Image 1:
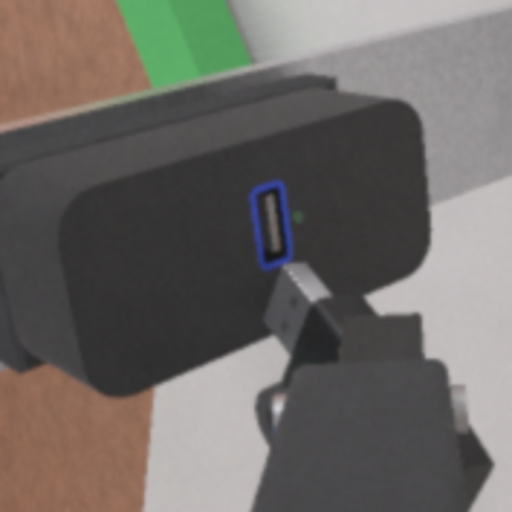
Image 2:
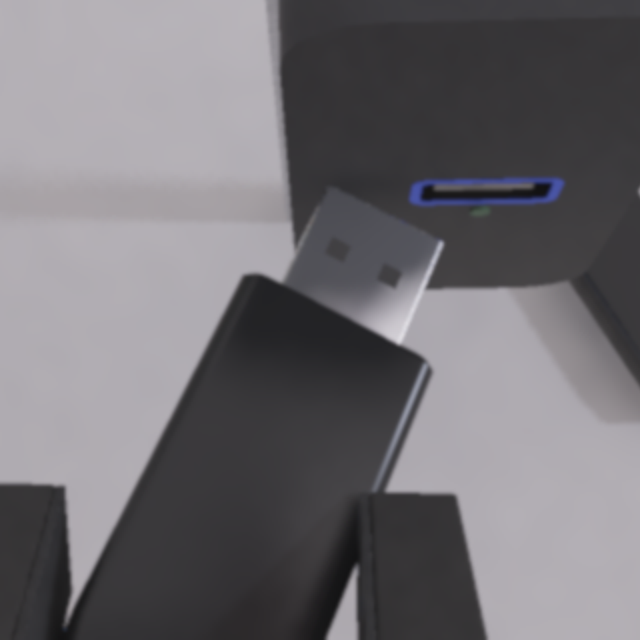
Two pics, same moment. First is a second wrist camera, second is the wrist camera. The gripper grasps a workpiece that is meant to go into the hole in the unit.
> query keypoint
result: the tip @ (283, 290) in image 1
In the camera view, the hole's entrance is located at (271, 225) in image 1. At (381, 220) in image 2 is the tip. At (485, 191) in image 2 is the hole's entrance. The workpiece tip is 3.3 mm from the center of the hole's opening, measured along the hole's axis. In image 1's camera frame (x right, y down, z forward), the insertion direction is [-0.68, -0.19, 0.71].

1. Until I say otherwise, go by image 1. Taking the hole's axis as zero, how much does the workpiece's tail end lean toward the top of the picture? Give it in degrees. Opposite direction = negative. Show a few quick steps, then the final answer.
Tip at (283, 290)
10 mm back along its center line: (313, 329)
If it were straight, that would be at (321, 304)
The difference has a component of 27.1 px toward the bottom of the picture
At about 6.25 px/mm, that's 27.1 / 6.25 = 4.3 mm
Its tail end leans asin(4.3 / 10) = 25° that way, so its tip points toward the top of the picture
Answer: -25
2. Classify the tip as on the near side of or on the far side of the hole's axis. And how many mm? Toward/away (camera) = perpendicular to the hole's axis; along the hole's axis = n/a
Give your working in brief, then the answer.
Image 1: tip at (283, 290), hole at (271, 225)
Image 2: tip at (381, 220), hole at (485, 191)
Let g be the gap along the axis, d the offset away from image 1's camera, and s the offset downward in image 1
s ≈ 9.7 mm
In image 1 it looks 4.9 mm out along the axis: 0.62 g + 0.78 d - 0.03 s = 4.9
In image 2 it looks 2.1 mm out along the axis: 0.95 g + 0.25 d - 0.21 s = 2.1
Solving: g = 3.3 mm, d = 4.0 mm
Answer: Far side, 4.0 mm
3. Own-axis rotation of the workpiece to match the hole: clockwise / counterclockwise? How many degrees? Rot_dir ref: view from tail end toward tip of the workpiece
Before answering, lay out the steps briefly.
Across its tip, its midline runs from (272, 292) to (294, 289)
Matched to the hole, that would run from (271, 294) to (295, 287)
So it's rolled about 11° clockwise
Answer: Counterclockwise, 11°
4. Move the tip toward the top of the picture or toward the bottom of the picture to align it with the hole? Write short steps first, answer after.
Tip at (283, 290), hole at (271, 225)
Gap along the axis ≈ 3.3 mm
Pushed straight in, it lands at (271, 286)
Its miss has a component of 58.1 px toward the bottom of the picture
Scale that way ≈ 5.99 px/mm
Offset = 58.1 / 5.99 = 9.7 mm
Answer: Up
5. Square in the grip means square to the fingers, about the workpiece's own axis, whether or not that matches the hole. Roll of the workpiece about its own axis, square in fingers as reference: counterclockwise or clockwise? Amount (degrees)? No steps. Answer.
Clockwise, 12°
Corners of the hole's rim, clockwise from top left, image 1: (254, 193), (279, 185), (288, 256), (264, 265)
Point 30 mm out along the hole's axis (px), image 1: (394, 261)
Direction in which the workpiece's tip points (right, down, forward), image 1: [-0.54, -0.61, 0.58]
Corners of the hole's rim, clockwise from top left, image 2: (422, 184), (554, 181), (546, 198), (419, 201)
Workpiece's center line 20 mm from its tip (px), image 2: (295, 409)
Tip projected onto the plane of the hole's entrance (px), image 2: (379, 187)
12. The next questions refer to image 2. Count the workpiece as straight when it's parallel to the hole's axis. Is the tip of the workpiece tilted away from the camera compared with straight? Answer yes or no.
yes
